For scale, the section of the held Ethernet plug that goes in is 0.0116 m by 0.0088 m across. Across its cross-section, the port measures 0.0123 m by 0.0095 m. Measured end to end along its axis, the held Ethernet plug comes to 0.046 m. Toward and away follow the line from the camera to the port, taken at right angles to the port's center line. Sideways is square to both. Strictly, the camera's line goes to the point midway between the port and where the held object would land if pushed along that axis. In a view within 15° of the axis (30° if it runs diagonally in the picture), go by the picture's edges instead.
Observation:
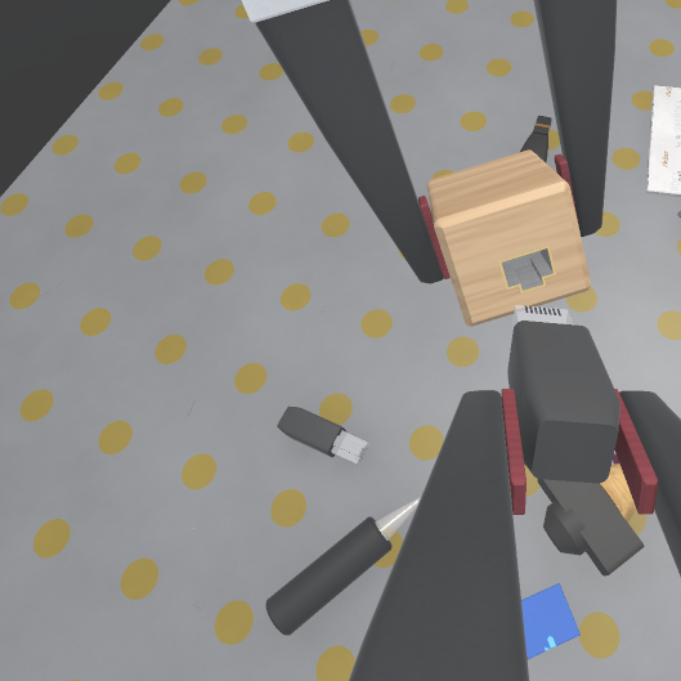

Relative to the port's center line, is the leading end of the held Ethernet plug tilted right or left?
Right

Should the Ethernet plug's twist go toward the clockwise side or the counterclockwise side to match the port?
counterclockwise

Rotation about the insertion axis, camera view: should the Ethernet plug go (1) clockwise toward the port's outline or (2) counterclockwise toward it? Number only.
2

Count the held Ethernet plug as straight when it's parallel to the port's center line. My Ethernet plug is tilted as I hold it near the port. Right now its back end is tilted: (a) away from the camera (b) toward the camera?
b

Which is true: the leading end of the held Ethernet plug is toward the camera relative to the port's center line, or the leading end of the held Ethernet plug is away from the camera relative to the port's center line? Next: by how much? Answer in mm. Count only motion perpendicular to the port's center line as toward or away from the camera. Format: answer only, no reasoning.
Away, 0.2 mm

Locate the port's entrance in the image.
[527, 267]

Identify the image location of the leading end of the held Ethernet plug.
[539, 320]

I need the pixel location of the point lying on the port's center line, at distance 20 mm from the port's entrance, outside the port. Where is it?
[545, 299]

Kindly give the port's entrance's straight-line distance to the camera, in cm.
15.7 cm

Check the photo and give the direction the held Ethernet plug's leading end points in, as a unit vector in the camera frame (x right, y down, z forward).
[-0.02, -0.35, 0.93]

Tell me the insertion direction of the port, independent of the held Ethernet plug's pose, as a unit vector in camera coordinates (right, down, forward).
[-0.13, -0.38, 0.91]

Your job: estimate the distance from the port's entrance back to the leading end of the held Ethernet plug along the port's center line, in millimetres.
27.2 mm

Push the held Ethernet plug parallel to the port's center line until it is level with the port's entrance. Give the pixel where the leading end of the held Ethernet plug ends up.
[516, 274]

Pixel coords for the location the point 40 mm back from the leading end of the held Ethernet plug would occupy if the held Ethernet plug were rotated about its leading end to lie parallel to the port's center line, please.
[594, 432]
